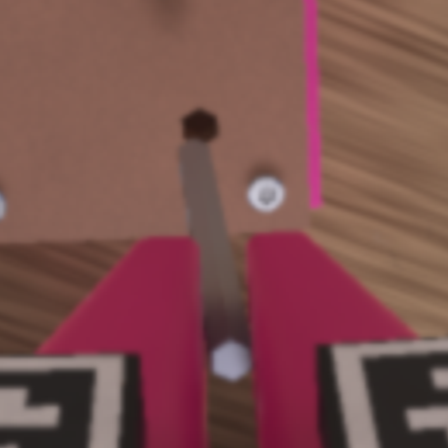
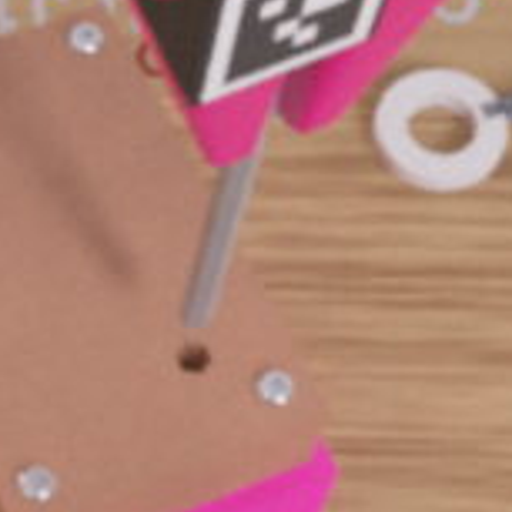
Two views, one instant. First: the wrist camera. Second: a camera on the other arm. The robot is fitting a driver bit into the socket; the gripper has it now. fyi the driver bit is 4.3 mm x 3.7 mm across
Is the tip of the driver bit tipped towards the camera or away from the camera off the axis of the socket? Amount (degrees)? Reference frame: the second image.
0.5 degrees towards
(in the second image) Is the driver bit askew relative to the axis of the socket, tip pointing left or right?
Left
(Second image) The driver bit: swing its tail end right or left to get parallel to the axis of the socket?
Left
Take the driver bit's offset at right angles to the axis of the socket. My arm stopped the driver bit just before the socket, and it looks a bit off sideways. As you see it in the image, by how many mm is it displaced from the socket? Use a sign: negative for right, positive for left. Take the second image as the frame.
+1 mm
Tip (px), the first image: (193, 154)
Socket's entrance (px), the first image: (200, 127)
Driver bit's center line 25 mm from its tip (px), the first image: (208, 236)
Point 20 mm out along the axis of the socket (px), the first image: (205, 182)
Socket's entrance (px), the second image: (193, 357)
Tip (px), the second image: (194, 316)
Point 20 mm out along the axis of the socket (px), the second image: (211, 276)
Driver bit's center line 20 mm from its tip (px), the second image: (220, 228)
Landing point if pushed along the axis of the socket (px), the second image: (185, 358)
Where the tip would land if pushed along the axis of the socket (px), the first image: (191, 125)
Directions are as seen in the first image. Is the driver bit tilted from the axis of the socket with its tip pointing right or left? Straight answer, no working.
Left
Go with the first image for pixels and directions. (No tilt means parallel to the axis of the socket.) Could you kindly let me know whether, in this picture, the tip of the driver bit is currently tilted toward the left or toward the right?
The tip is tilted toward the left.
